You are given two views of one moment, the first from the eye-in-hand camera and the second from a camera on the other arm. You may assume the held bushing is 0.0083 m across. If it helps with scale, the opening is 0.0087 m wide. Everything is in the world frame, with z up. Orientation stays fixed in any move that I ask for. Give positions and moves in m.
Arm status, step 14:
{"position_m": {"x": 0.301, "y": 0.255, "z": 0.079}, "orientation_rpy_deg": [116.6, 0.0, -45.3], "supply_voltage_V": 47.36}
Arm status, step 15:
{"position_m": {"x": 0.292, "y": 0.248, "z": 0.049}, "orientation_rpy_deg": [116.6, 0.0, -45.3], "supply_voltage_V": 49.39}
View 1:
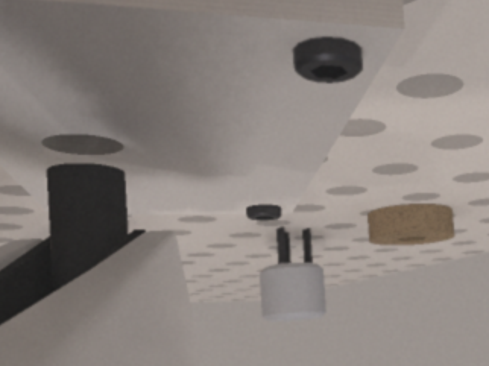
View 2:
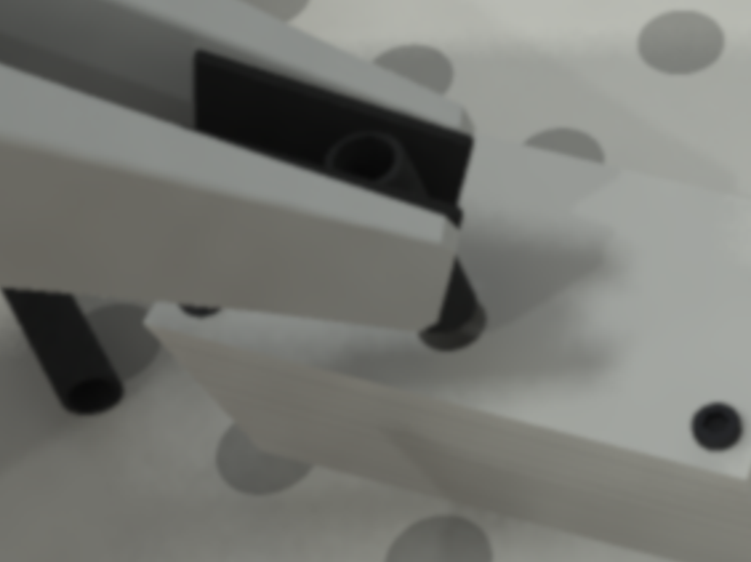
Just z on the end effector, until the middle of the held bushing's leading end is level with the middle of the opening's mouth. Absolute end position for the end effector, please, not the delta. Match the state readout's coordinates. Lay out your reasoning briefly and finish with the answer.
Now at {"x": 0.292, "y": 0.248, "z": 0.049}
Move by {"x": 0.000, "y": 0.000, "z": -0.003}
x: 0.292 + 0.000 = 0.292
y: 0.248 + 0.000 = 0.248
z: 0.049 - 0.003 = 0.046
So: {"x": 0.292, "y": 0.248, "z": 0.046}
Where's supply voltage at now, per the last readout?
49.39 V
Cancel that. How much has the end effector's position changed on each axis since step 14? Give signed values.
{"x": -0.009, "y": -0.007, "z": -0.030}
